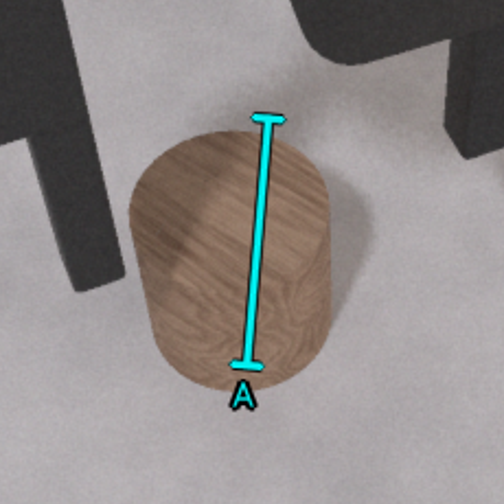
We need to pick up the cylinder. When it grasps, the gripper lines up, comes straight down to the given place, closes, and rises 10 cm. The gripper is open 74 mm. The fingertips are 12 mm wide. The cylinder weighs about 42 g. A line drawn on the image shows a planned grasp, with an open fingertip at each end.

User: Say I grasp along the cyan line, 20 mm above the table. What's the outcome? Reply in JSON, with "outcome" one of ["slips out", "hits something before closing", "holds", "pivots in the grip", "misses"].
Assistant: {"outcome": "holds"}
